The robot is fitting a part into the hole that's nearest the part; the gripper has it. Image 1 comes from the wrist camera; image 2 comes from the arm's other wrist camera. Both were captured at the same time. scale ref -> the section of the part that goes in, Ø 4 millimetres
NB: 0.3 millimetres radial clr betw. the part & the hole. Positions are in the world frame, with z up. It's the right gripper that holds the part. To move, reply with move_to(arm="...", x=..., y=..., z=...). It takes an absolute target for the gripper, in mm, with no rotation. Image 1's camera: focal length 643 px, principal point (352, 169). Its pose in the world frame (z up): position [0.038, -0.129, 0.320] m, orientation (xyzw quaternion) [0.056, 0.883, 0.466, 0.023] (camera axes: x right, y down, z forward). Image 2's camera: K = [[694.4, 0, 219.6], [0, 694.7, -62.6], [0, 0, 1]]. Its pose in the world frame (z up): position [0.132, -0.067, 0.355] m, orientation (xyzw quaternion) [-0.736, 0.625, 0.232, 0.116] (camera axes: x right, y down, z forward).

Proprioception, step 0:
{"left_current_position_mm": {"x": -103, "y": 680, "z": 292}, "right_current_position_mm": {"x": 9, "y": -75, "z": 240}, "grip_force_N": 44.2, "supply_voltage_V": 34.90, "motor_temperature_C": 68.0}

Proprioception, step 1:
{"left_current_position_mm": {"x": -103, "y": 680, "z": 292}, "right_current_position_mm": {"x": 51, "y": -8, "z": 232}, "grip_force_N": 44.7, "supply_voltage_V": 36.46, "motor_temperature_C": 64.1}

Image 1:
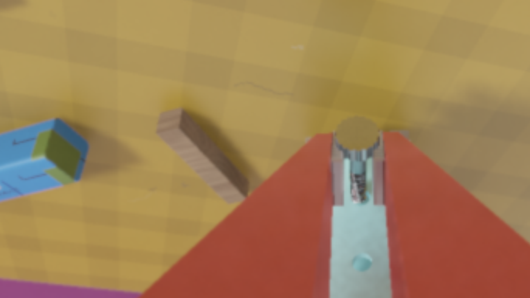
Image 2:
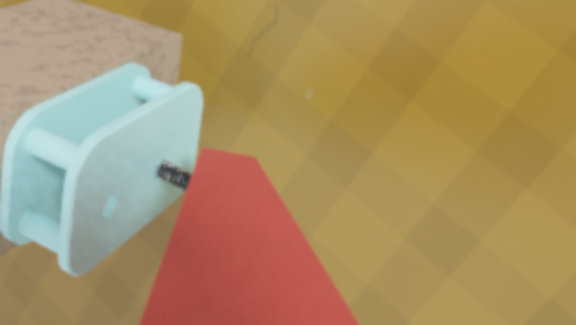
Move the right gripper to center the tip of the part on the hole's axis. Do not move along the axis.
move_to(arm="right", x=50, y=-8, z=232)
